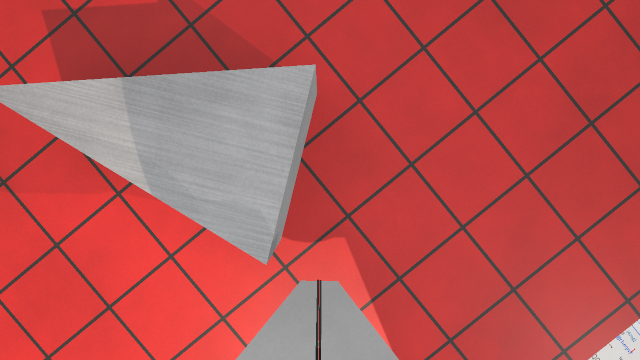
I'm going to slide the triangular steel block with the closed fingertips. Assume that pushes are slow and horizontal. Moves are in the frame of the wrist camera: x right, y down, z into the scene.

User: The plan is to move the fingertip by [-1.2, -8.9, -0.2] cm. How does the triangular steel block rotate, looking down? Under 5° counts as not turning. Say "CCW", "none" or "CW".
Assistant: CCW
